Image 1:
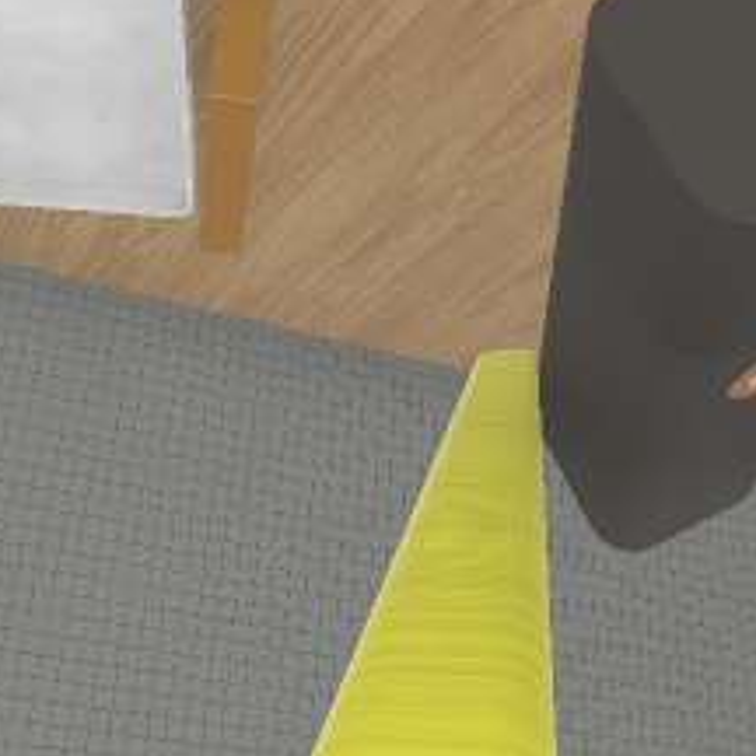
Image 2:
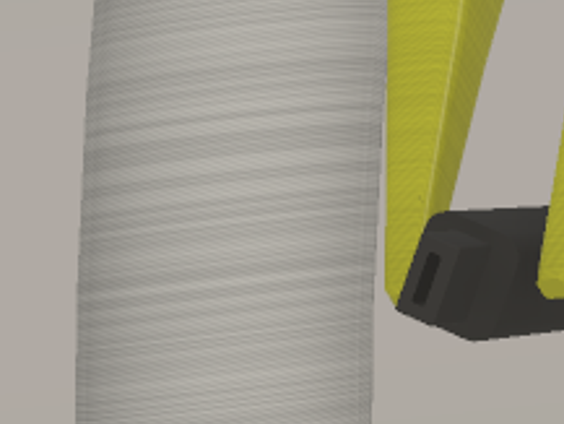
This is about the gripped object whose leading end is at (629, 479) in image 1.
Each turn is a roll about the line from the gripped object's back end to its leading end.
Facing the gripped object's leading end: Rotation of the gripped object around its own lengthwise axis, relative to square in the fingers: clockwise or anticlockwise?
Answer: Clockwise
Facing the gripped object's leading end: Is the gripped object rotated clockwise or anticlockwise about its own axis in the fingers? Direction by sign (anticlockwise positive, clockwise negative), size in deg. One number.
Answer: -27
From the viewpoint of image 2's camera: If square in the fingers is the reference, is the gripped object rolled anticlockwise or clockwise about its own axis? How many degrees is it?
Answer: Clockwise, 27 degrees
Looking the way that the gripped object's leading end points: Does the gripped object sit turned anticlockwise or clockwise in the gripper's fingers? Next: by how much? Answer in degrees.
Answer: Anticlockwise, 27 degrees
